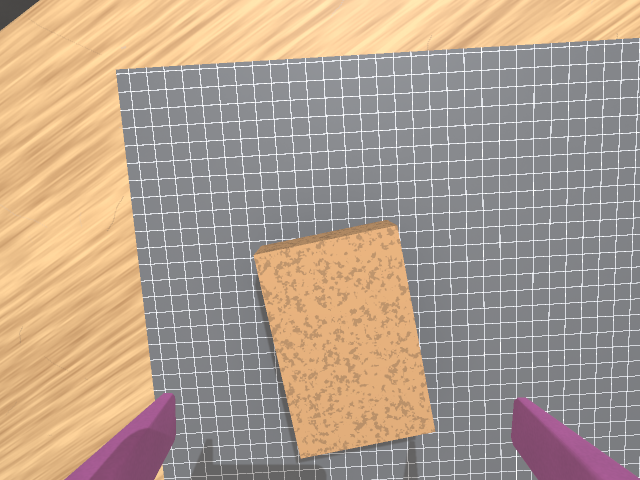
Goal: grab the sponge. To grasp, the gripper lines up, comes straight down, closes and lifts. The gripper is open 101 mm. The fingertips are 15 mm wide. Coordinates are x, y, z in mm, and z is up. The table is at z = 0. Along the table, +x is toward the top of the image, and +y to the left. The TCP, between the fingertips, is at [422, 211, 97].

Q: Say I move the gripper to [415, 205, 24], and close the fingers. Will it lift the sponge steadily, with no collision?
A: Yes.

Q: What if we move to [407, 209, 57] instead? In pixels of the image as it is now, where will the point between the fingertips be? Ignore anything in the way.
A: [342, 397]

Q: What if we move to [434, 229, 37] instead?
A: [294, 316]
